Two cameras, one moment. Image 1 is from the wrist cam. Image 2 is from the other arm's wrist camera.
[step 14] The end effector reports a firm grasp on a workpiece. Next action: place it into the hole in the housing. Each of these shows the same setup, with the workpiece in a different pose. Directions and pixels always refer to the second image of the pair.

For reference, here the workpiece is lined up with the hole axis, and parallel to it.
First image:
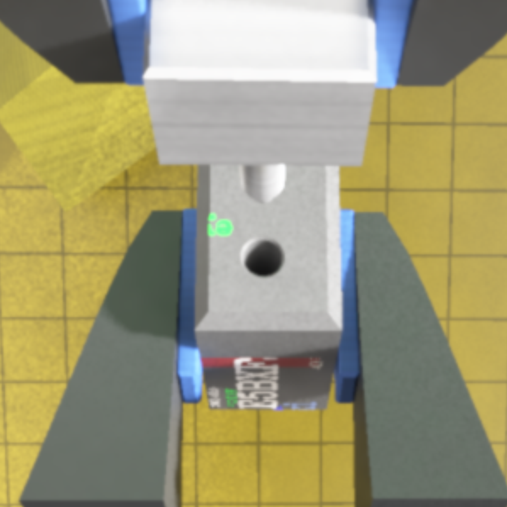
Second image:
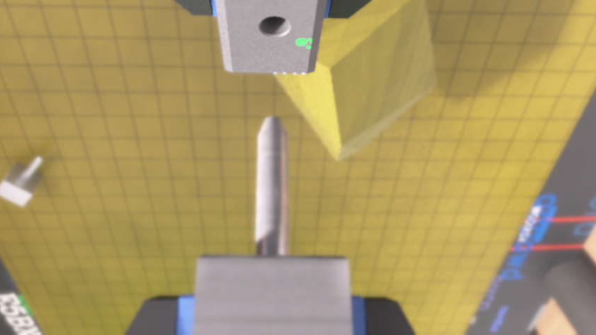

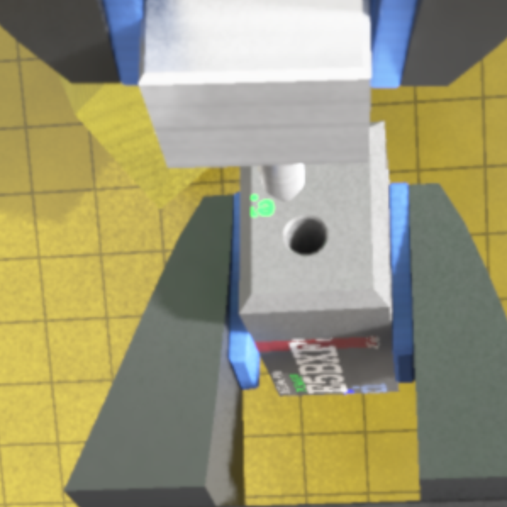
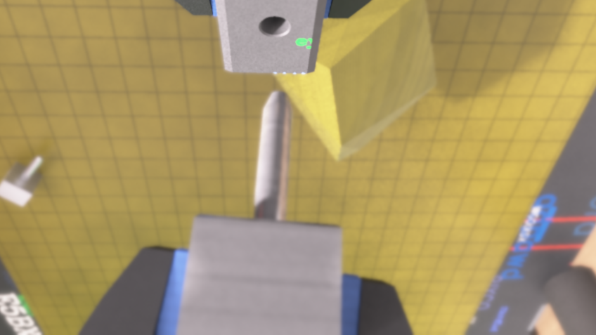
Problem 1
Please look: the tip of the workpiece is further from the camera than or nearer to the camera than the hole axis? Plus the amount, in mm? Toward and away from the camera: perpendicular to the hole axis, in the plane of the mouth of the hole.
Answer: nearer, 0.7 mm

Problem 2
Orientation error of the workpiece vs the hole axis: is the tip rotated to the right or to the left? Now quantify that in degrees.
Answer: right, 4°

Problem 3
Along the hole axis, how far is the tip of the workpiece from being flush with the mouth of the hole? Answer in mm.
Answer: 12.8 mm

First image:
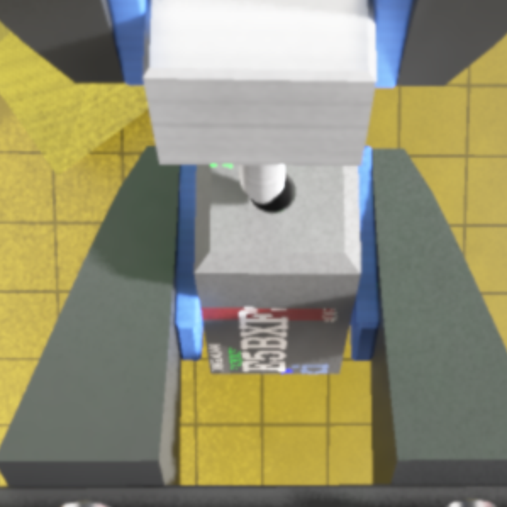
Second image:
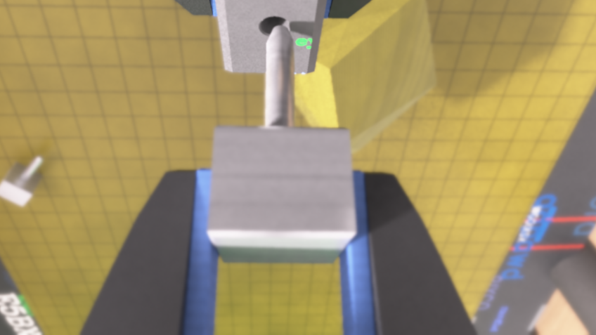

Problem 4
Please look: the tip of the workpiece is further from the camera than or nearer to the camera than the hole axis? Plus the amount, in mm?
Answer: nearer, 0.7 mm

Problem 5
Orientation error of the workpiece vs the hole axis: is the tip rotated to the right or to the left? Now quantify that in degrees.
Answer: 0°

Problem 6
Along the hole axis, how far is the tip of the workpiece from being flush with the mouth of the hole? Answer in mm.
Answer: 1.2 mm

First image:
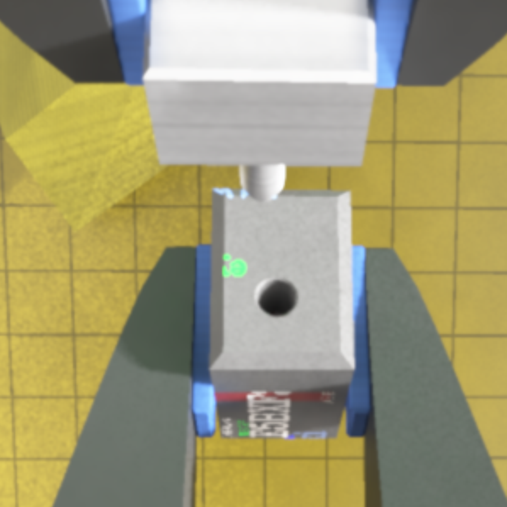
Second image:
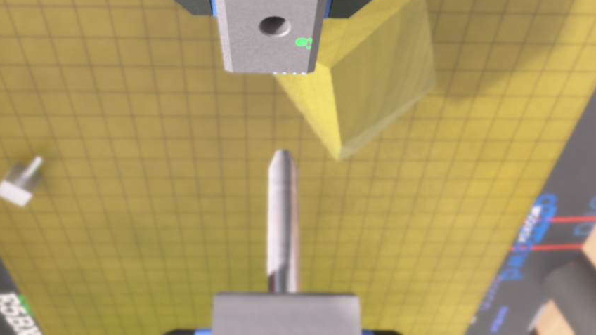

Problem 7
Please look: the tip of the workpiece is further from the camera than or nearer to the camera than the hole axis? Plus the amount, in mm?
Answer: further, 3.8 mm

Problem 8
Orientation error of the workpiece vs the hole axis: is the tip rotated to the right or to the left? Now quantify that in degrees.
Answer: 0°

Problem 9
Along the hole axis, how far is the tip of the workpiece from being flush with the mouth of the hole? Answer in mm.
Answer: 19.8 mm

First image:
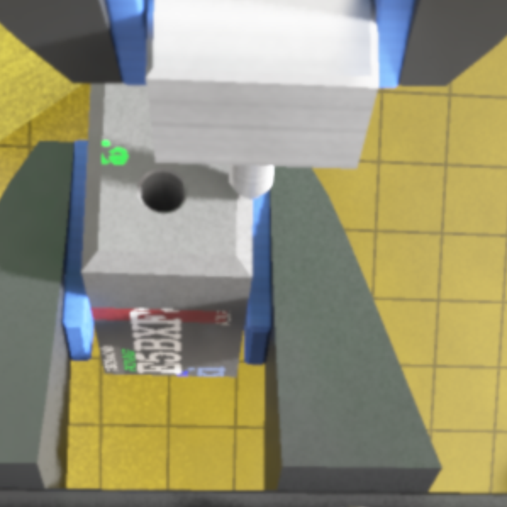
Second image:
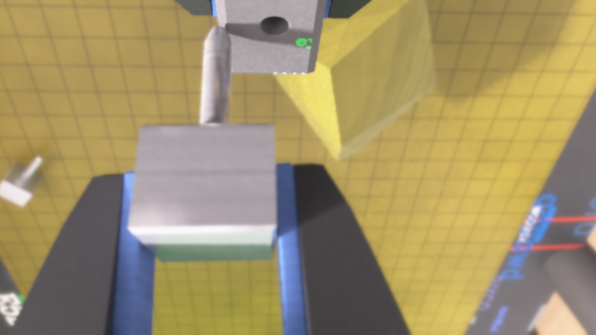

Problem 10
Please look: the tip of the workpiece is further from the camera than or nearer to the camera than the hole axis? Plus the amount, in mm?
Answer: further, 0.8 mm

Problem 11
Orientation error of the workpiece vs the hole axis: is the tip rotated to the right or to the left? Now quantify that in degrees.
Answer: left, 2°

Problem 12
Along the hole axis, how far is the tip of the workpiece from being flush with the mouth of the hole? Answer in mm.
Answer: 0.8 mm

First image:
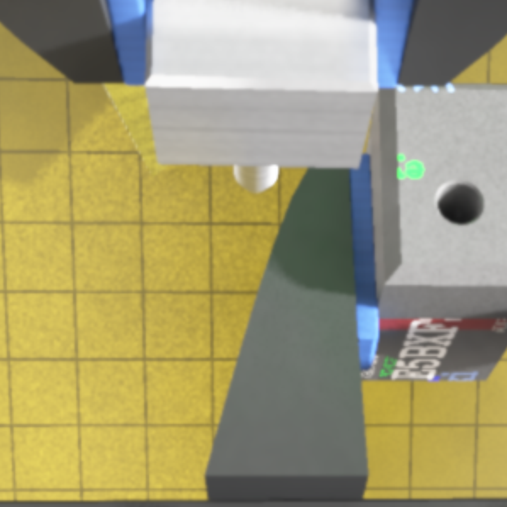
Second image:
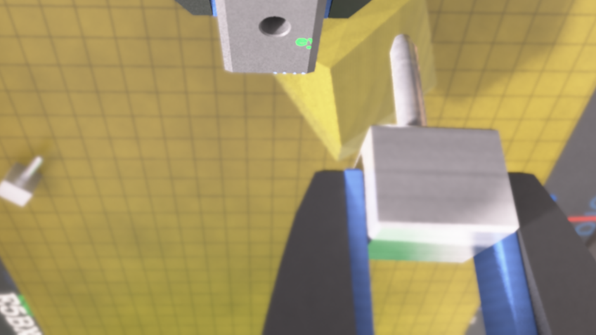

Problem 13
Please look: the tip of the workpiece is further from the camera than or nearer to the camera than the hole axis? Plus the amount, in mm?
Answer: further, 5.7 mm

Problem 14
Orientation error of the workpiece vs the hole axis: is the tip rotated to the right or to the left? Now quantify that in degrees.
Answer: right, 1°

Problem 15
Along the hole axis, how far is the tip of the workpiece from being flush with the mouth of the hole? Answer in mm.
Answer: 0.2 mm
